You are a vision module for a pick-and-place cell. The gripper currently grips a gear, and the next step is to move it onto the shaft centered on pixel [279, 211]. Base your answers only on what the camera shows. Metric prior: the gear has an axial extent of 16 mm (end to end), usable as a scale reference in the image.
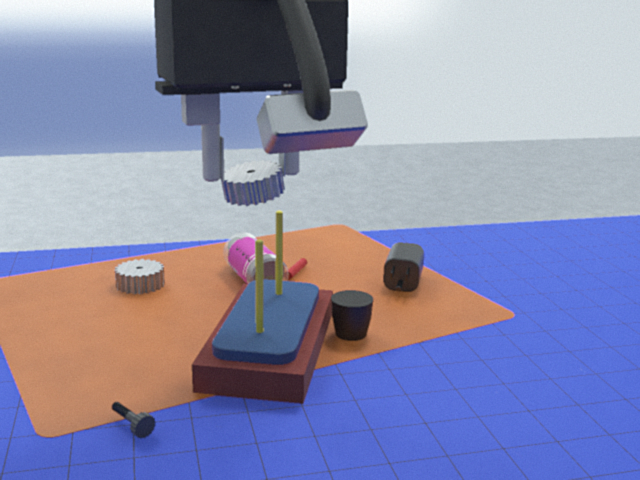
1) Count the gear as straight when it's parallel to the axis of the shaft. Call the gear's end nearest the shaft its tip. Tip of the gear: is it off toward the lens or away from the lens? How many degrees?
Away from the lens, 6°

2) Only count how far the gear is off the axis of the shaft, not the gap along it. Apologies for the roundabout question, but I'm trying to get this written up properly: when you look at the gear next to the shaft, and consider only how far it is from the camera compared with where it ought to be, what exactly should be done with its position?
Move it farther from the camera

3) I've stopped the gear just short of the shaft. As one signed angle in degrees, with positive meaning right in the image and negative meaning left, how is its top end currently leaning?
-9°

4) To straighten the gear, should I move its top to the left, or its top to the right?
Top to the right

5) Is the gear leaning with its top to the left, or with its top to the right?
Top to the left

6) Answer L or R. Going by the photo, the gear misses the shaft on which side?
L

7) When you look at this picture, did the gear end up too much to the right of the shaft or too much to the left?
left

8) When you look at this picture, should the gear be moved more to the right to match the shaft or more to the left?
right
